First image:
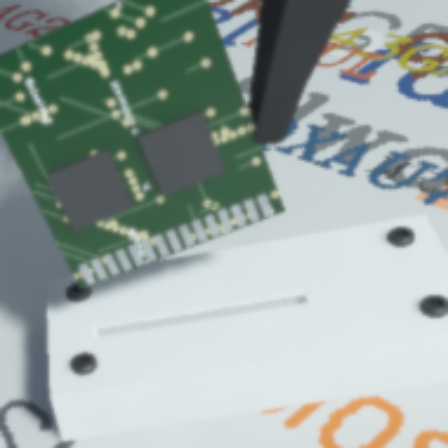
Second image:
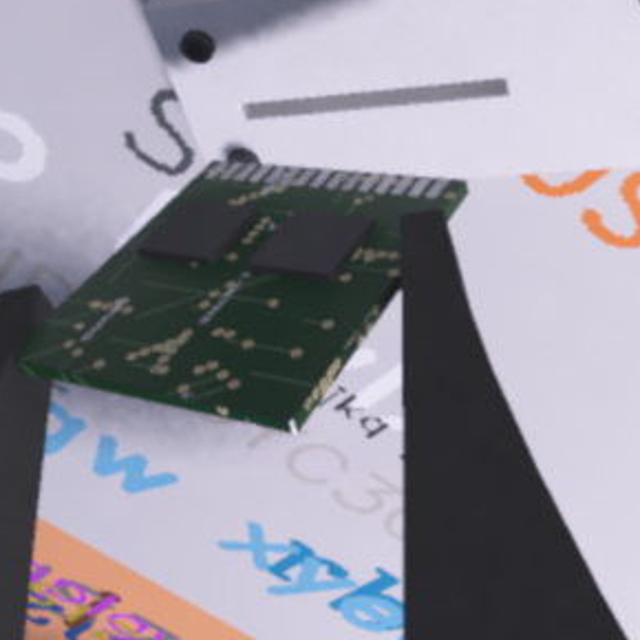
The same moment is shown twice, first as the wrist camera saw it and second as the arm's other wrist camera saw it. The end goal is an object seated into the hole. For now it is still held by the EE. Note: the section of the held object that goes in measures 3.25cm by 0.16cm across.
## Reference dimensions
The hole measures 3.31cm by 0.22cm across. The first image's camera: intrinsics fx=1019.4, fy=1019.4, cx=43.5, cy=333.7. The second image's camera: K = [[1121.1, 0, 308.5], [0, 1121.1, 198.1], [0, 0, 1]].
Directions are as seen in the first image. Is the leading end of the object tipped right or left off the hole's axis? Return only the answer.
Right
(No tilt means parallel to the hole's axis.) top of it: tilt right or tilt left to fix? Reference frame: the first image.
right
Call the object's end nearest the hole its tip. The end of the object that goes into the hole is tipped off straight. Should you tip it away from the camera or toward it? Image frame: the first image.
away
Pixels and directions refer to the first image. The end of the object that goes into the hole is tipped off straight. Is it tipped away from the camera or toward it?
toward
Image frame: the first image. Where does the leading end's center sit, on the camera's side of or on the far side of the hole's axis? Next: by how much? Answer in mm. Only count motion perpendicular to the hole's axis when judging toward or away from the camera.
Camera's side, 0.4 mm
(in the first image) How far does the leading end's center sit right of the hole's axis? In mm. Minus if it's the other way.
-1.4
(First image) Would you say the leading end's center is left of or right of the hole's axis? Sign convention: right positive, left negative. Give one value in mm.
-1.4
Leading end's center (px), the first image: (180, 249)
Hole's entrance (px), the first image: (199, 315)
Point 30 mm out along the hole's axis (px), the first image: (176, 152)
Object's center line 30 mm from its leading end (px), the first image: (101, 70)
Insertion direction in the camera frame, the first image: [0.20, 0.74, 0.64]
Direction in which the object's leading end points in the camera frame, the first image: [0.42, 0.77, 0.48]
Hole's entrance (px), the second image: (368, 100)
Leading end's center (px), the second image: (333, 174)
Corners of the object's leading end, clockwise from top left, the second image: (213, 159), (467, 178), (469, 192), (217, 170)
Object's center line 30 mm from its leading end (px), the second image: (184, 341)
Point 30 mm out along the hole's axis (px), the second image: (311, 275)
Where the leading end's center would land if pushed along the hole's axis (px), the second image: (357, 103)
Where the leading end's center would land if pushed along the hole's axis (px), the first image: (190, 317)
